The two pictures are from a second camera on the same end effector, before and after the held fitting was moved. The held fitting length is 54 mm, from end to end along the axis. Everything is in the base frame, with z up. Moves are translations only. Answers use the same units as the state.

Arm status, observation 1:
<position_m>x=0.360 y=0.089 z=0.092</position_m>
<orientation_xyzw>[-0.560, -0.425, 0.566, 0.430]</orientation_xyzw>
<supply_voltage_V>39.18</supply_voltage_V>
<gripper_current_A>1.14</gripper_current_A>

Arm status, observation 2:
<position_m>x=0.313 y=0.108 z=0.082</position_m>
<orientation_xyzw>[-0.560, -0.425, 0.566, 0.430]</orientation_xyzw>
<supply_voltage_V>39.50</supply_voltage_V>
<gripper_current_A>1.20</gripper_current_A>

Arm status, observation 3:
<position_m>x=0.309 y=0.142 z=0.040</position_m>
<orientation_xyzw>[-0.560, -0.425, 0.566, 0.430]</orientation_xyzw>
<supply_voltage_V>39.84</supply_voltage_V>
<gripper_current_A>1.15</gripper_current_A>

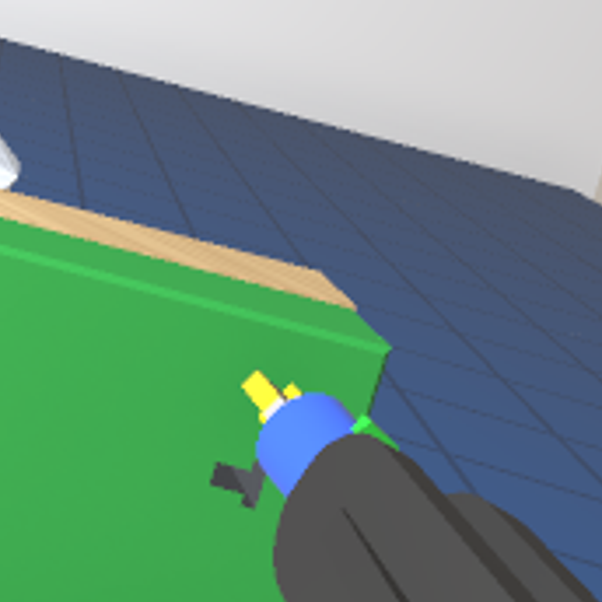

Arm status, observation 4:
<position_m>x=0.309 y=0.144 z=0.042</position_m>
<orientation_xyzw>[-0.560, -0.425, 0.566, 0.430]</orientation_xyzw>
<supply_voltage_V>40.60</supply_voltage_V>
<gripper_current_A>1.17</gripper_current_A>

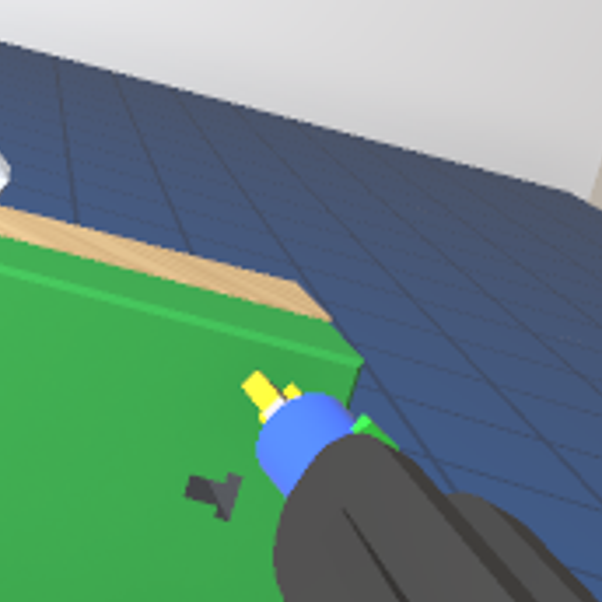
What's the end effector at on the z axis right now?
0.042 m
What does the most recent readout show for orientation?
[-0.560, -0.425, 0.566, 0.430]
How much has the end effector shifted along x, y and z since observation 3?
x=0.000 y=0.002 z=0.002
